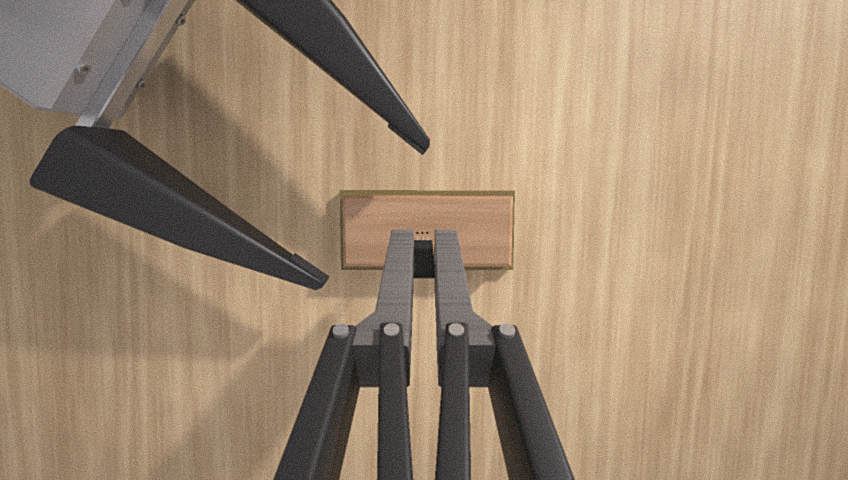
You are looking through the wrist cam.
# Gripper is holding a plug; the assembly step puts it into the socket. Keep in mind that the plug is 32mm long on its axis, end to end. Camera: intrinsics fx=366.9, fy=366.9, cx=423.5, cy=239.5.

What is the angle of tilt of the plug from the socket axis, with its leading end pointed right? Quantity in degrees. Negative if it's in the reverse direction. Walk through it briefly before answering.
Leading end at (422,236)
30 mm back along its center line: (424,272)
If it were straight, that would be at (423,241)
The difference has a component of 1.2 px right
At about 2.47 px/mm, that's 1.2 / 2.47 = 0.5 mm
Its back end leans asin(0.5 / 30) = 1° that way, so its leading end points left
=> -1
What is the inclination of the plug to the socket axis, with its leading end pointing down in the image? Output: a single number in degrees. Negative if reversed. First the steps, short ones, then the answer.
Leading end at (422,236)
30 mm back along its center line: (424,272)
If it were straight, that would be at (423,241)
The difference has a component of 30.9 px down in the image
At about 2.45 px/mm, that's 30.9 / 2.45 = 12.6 mm
Its back end leans asin(12.6 / 30) = 25° that way, so its leading end points up in the image
=> -25
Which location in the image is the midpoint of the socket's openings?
(422,233)
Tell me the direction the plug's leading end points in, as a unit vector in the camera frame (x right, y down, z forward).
[-0.03, -0.49, 0.87]
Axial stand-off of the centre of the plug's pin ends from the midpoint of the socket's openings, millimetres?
Hard to tell from nearly end-on: about 3 to 23 mm. A side view would help.
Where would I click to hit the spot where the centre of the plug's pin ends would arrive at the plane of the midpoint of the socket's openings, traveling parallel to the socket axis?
(422,235)
